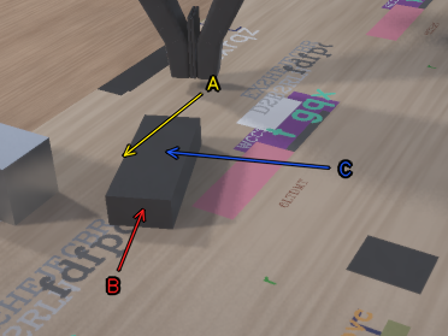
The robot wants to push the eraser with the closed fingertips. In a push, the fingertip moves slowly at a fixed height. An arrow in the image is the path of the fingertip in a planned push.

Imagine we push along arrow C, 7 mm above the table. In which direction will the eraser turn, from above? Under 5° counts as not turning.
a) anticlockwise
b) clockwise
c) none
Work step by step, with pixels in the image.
The push goes from (328, 167) to (167, 152).
In the image, it goes mostly left.
The center of mass is at (157, 167).
The push's line passes above the center of mass.
Pushing left, above the center of mass, turns it counterclockwise.
Answer: a
